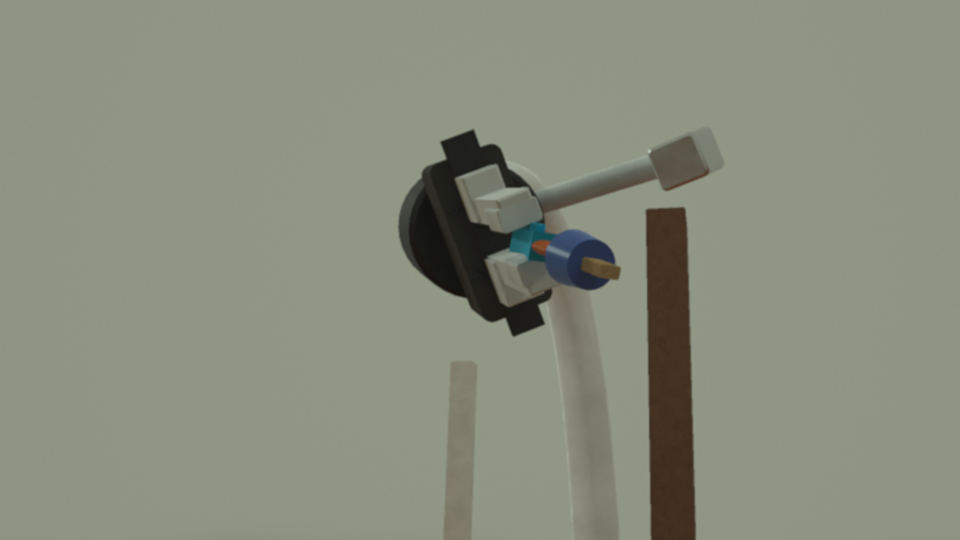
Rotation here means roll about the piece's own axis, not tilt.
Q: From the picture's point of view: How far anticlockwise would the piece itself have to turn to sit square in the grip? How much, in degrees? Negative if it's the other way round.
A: +29
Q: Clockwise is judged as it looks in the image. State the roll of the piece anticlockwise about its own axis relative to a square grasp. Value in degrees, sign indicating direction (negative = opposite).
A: -29
